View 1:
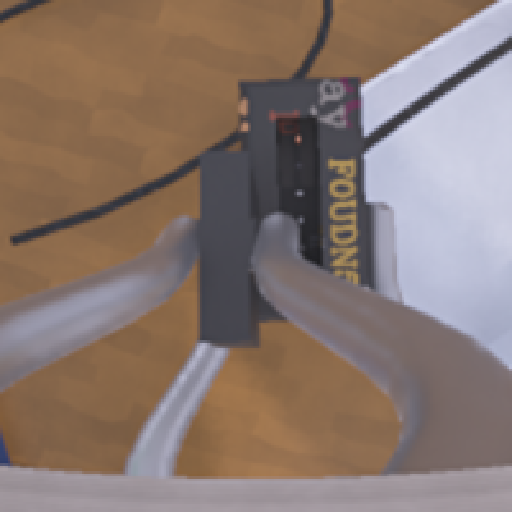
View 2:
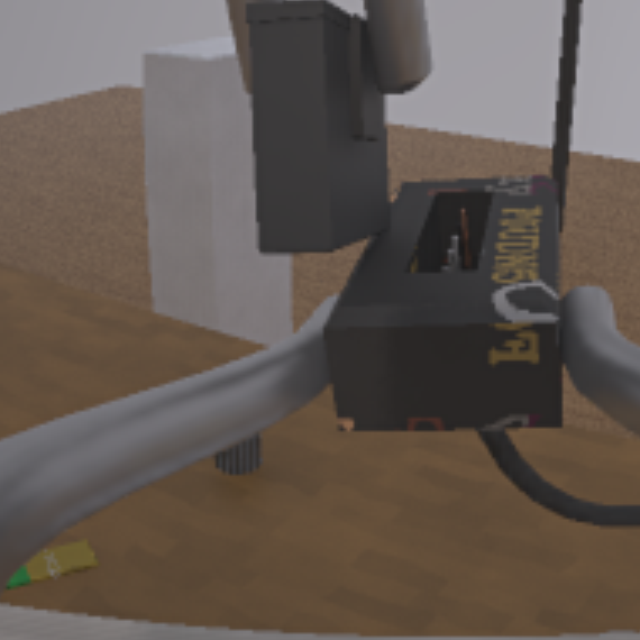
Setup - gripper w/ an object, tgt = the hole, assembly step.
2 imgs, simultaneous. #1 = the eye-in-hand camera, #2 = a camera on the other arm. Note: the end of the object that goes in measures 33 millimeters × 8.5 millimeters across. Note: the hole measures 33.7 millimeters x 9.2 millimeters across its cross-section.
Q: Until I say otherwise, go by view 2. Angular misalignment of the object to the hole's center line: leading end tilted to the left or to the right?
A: left
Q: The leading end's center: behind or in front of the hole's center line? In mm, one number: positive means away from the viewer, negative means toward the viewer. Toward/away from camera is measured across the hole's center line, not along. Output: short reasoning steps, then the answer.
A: Leading end at [333, 240], hole at [454, 226]
Gap along the axis ≈ 4.4 mm
Pushed straight in, it lands at [337, 273]
Its miss has a component of 34.1 px toward the viewer
Scale that way ≈ 2.58 px/mm
Offset = 34.1 / 2.58 = 13.2 mm
Answer: -13.2
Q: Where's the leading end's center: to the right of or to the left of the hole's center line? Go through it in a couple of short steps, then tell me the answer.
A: Leading end at [333, 240], hole at [454, 226]
Gap along the axis ≈ 4.4 mm
Pushed straight in, it lands at [337, 273]
Its miss has a component of 121.1 px to the left
Scale that way ≈ 7.45 px/mm
Offset = 121.1 / 7.45 = 16.3 mm
Answer: left
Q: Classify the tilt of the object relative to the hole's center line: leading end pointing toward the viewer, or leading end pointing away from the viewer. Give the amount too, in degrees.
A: toward, 15°
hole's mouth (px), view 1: [299, 193]
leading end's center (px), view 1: [238, 271]
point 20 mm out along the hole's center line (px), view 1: [298, 192]
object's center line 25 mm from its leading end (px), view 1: [225, 247]
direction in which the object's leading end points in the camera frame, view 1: [0.04, 0.33, 0.94]
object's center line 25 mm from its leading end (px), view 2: [324, 42]
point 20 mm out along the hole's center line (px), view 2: [442, 87]
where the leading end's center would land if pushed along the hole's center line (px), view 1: [240, 269]
